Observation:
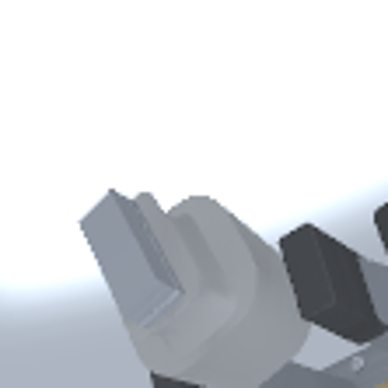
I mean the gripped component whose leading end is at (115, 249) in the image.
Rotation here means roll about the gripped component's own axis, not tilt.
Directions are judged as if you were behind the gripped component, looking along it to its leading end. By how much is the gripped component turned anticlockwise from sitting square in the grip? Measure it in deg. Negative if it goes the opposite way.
-14
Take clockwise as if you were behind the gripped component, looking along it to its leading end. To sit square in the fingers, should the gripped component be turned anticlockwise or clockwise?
anticlockwise
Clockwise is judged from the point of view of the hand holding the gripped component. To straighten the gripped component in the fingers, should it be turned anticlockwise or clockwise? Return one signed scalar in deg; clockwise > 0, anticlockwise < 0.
-14
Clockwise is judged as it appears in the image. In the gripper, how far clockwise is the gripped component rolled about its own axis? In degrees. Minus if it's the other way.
-14
